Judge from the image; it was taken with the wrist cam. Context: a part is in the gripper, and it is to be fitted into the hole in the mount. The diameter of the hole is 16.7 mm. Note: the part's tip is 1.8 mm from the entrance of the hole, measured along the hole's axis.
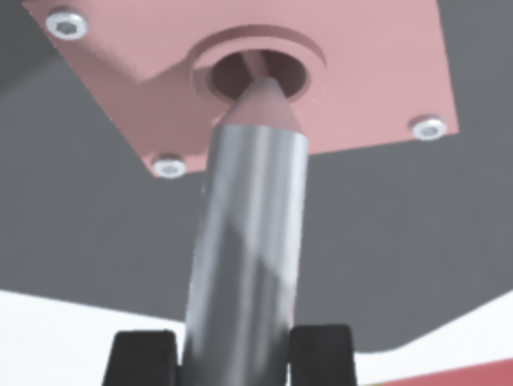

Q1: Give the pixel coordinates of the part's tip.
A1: [266, 79]
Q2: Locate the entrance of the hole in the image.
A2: [258, 80]
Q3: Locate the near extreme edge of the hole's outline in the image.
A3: [258, 51]
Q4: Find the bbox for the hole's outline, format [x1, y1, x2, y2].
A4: [210, 51, 306, 107]
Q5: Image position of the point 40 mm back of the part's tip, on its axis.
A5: [238, 328]
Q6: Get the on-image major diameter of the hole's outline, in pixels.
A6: 96 px
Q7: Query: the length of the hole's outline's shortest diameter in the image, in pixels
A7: 56 px
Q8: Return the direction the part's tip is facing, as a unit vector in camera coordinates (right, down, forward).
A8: [0.09, -0.94, 0.33]
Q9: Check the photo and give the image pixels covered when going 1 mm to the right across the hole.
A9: 5.8
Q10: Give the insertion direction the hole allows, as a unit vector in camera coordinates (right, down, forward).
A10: [-0.03, -0.79, 0.62]
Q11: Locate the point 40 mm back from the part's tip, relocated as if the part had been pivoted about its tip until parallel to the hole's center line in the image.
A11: [266, 312]
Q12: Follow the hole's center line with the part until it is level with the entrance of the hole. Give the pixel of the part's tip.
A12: [266, 71]
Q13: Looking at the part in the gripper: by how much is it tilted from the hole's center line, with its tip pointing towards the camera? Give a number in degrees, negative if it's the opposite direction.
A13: 19
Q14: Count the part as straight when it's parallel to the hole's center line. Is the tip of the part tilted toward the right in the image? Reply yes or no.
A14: yes
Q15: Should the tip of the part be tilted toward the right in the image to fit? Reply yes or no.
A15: no
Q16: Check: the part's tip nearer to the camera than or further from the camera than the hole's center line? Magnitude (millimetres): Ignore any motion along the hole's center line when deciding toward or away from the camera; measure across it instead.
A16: Nearer, 2.8 mm
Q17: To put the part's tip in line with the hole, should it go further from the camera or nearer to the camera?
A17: Further
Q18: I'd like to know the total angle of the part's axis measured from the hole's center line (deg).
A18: 20°
